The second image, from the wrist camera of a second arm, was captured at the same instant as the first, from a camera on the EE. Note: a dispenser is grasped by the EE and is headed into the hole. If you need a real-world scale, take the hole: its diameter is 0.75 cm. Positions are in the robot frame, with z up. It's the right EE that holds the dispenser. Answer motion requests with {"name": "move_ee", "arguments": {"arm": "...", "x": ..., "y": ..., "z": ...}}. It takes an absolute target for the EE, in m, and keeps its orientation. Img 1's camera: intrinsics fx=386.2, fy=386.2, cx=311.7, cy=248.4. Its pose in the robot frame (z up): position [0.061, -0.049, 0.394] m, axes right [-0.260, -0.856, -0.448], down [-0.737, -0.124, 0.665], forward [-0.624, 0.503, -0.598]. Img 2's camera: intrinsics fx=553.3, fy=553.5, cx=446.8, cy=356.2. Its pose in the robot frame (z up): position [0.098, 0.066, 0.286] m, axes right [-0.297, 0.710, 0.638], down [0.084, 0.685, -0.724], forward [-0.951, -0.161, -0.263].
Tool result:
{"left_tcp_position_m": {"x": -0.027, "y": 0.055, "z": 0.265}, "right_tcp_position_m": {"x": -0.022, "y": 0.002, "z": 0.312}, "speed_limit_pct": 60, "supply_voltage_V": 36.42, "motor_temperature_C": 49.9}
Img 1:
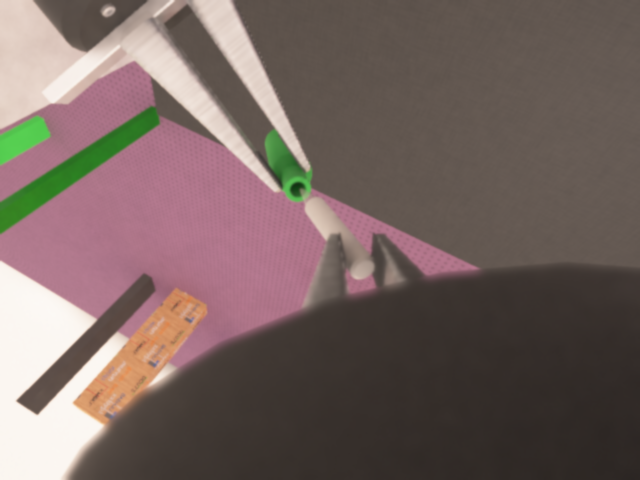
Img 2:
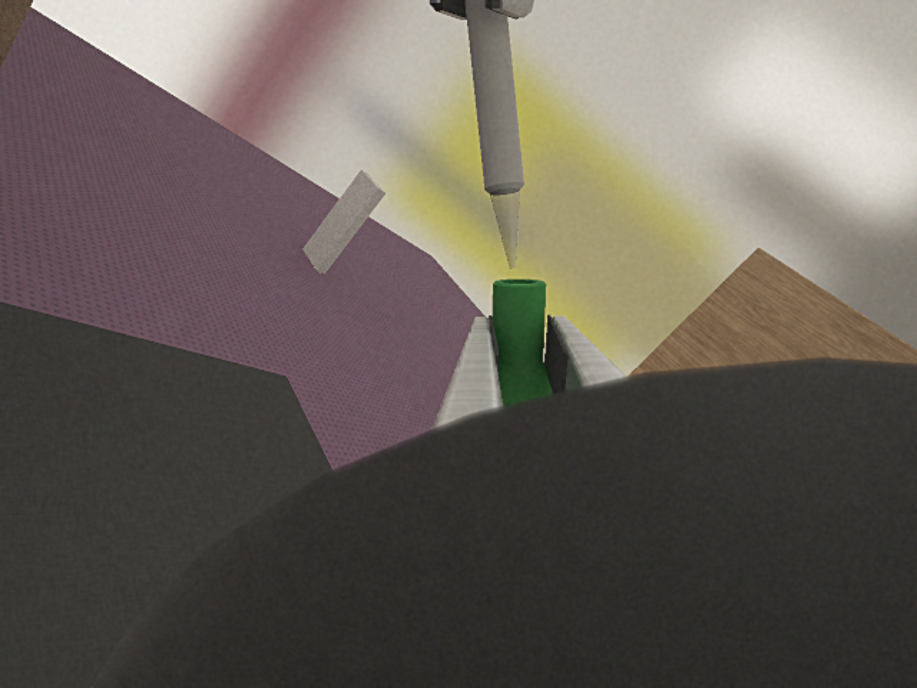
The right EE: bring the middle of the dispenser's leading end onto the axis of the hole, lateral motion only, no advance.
{"name": "move_ee", "arguments": {"arm": "right", "x": -0.023, "y": 0.003, "z": 0.313}}

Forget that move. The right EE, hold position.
{"name": "move_ee", "arguments": {"arm": "right", "x": -0.022, "y": 0.002, "z": 0.312}}
